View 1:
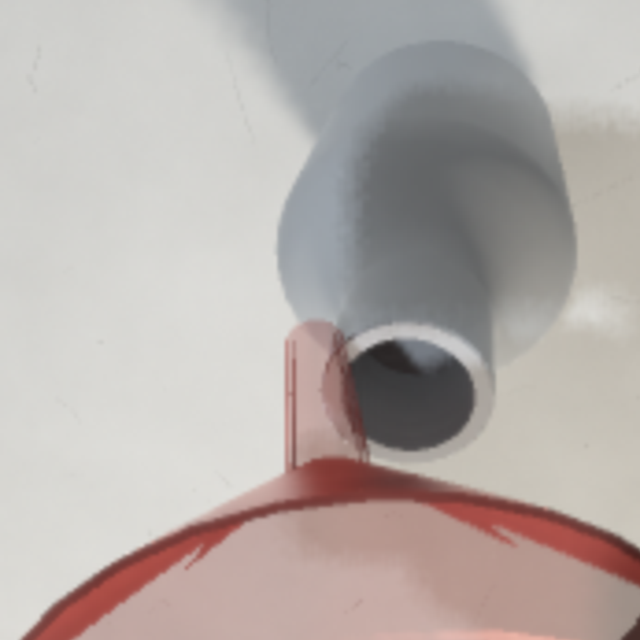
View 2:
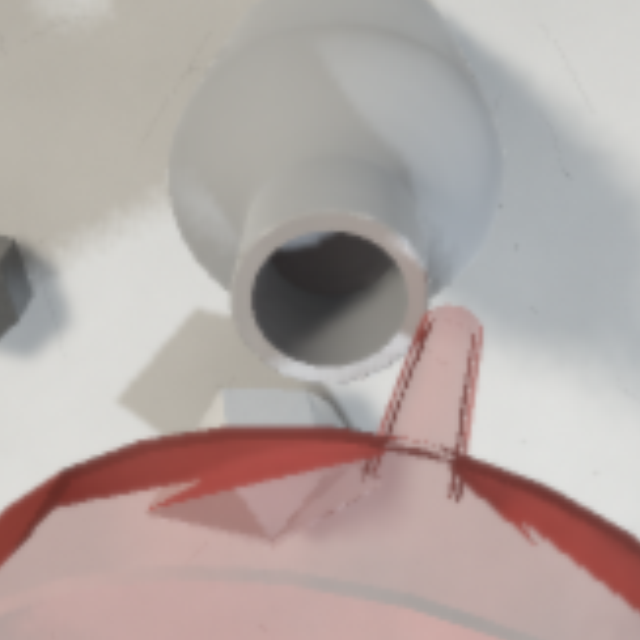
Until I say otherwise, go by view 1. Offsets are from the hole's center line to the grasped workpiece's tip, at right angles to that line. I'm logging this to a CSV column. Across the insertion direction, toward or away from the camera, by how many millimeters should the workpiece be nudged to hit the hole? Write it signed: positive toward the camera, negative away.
-6

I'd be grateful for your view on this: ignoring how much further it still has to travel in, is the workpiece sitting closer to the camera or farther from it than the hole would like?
closer

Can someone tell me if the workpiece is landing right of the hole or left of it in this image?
It's landing left of it.

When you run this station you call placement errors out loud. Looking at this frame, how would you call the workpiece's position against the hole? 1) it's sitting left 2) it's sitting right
1

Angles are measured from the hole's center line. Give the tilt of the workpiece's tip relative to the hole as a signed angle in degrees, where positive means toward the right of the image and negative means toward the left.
-11°

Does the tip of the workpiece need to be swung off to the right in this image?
Yes.
